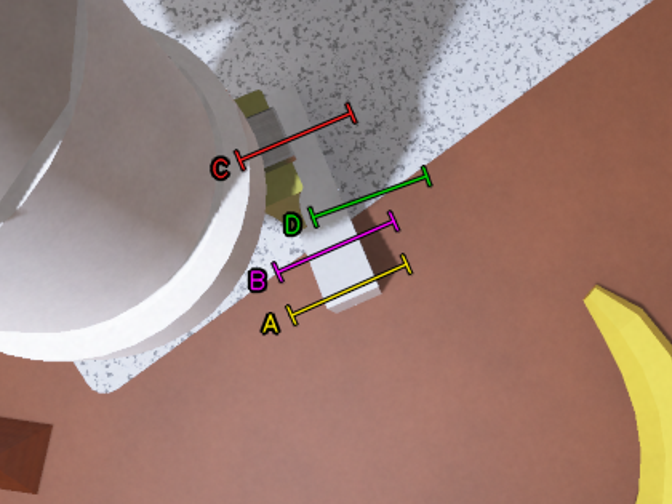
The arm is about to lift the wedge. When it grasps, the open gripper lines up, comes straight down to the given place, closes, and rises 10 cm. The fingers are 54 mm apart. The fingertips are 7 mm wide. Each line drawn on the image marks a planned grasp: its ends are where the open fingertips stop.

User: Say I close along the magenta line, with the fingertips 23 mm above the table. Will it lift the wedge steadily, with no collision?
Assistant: Yes
